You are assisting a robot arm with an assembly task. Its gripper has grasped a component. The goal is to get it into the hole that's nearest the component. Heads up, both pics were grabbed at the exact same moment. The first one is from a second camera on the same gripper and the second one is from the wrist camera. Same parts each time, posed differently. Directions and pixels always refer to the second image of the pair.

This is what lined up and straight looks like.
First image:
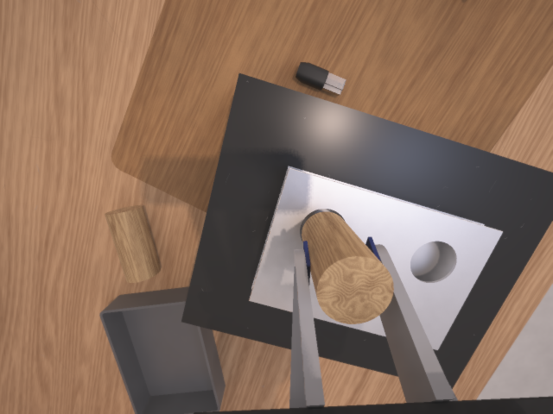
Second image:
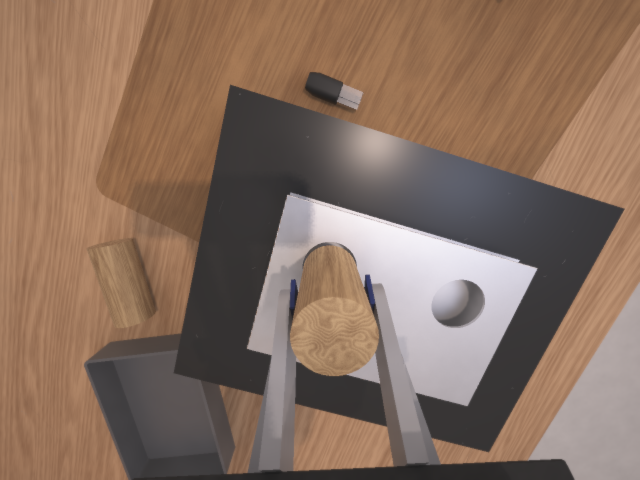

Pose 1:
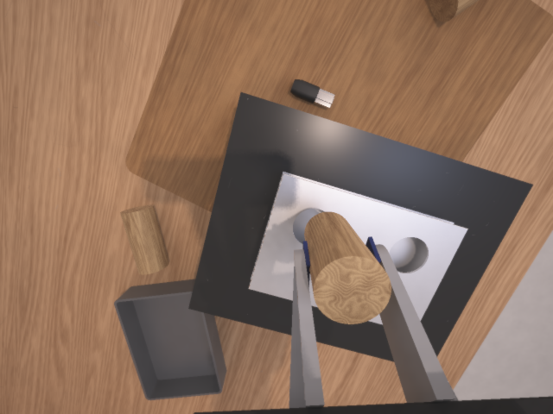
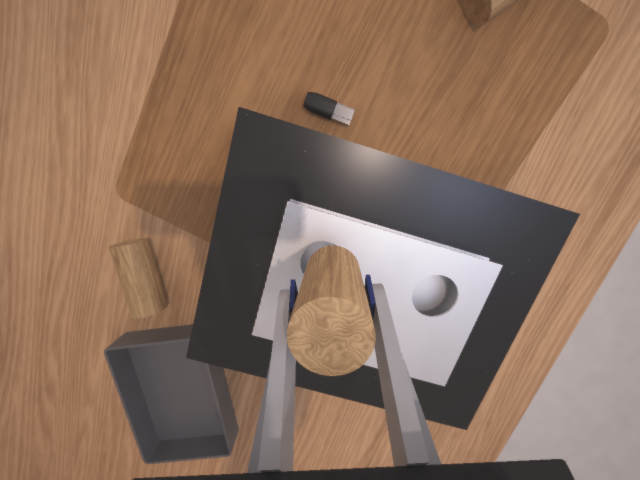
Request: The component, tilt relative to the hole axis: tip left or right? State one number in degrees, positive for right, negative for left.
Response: 3
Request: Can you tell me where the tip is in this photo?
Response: (332, 271)
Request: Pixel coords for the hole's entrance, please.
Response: (323, 264)
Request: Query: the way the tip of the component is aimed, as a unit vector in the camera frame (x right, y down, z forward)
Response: [0.06, -0.24, 0.97]
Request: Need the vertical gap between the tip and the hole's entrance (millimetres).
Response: 29

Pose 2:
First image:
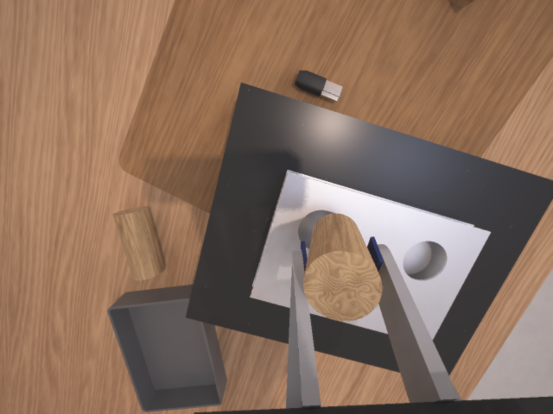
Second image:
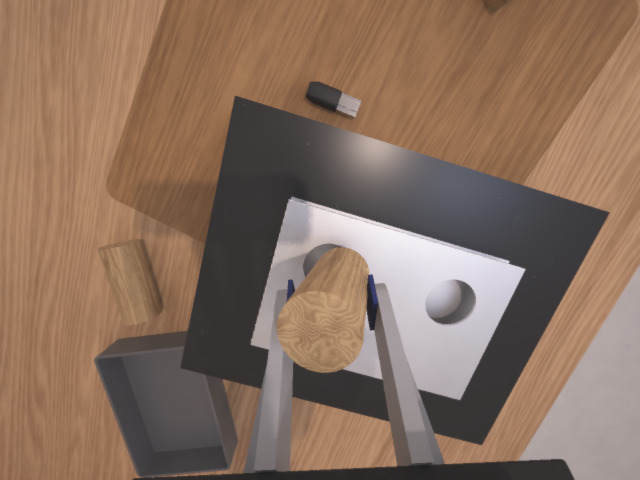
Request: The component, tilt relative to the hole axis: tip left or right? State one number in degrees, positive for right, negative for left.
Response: 10
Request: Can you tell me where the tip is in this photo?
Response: (342, 273)
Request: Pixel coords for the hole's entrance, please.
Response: (328, 268)
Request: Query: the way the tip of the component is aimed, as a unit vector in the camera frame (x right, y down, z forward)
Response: [0.20, -0.20, 0.96]
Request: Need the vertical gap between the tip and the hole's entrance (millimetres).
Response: 14

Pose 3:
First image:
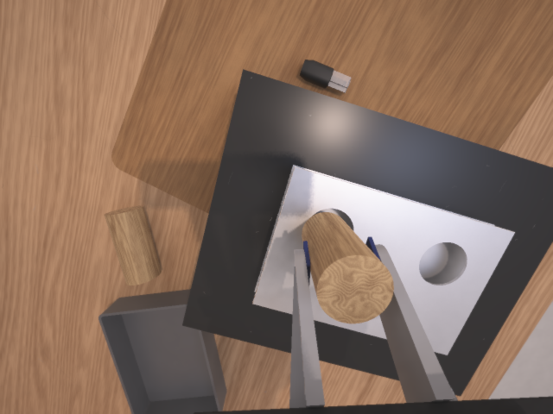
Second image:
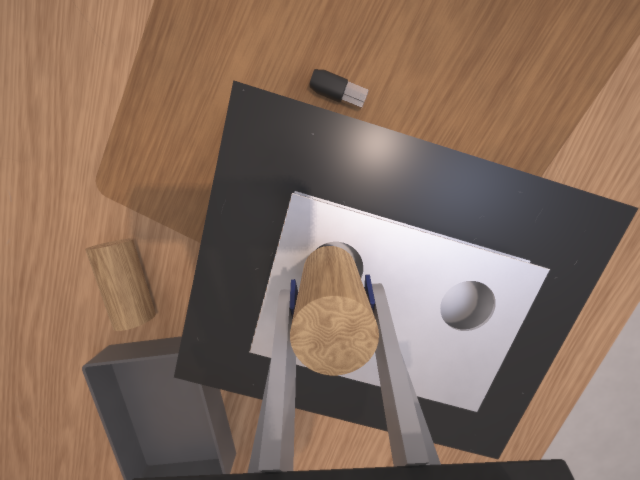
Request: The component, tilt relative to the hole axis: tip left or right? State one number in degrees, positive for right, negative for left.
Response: 0
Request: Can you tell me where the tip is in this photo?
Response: (329, 271)
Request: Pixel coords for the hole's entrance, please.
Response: (335, 268)
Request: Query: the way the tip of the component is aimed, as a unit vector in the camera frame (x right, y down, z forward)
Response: [0.01, -0.23, 0.97]
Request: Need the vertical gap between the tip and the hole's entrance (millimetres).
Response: 0

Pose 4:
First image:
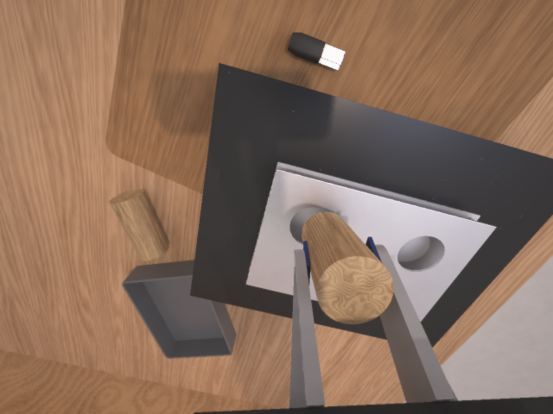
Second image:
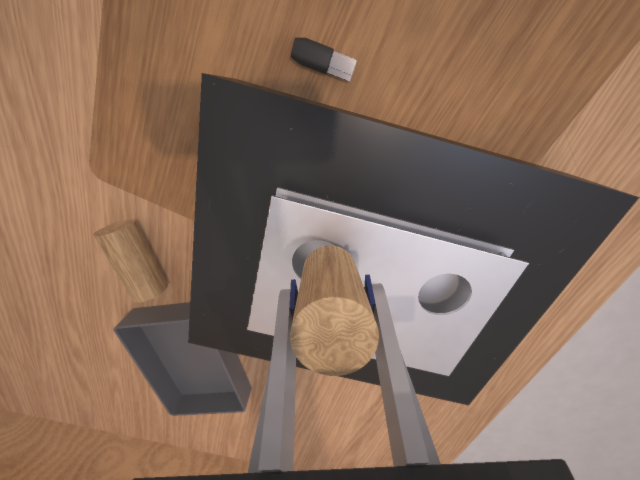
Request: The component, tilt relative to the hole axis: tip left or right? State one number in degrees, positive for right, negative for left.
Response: -2
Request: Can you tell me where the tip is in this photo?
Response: (329, 271)
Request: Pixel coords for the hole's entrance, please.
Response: (318, 263)
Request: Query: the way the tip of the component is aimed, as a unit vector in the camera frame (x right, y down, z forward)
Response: [0.01, -0.24, 0.97]
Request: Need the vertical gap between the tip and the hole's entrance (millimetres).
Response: 9

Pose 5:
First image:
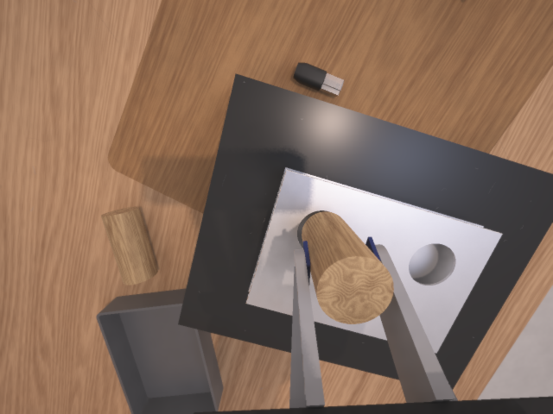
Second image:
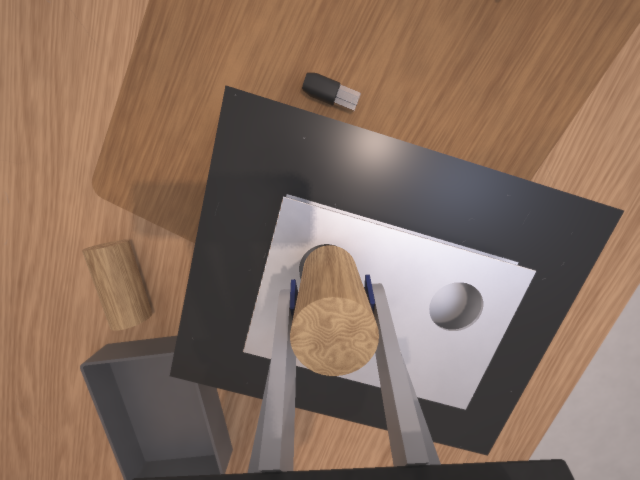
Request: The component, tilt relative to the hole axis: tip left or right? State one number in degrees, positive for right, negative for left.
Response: 0
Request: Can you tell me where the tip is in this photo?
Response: (329, 271)
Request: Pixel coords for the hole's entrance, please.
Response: (326, 270)
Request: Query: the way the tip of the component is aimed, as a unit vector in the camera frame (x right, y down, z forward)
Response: [0.01, -0.24, 0.97]
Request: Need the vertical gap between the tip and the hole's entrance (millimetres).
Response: 3
